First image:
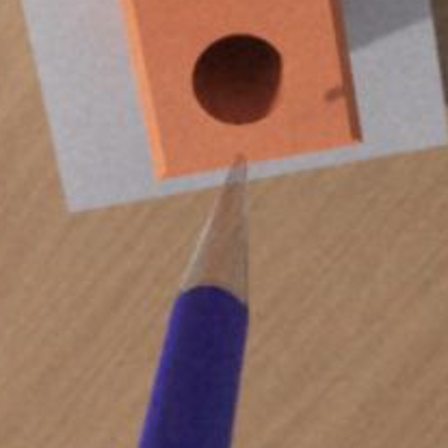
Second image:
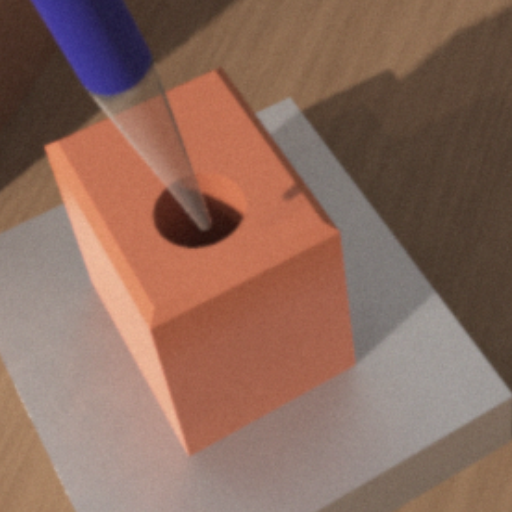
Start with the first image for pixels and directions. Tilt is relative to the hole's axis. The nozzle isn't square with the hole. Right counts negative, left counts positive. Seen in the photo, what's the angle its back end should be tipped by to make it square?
-10°

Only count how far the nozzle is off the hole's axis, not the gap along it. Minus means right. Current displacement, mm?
1.7 mm

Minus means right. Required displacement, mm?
-1.7 mm

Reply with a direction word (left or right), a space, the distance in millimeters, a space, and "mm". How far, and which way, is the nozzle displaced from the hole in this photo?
left 1.7 mm

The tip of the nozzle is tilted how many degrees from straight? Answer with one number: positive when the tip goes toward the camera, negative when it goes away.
+2°

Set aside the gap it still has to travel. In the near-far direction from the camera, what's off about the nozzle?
It's too far from the camera.

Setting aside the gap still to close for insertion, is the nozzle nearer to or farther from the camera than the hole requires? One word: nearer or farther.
farther
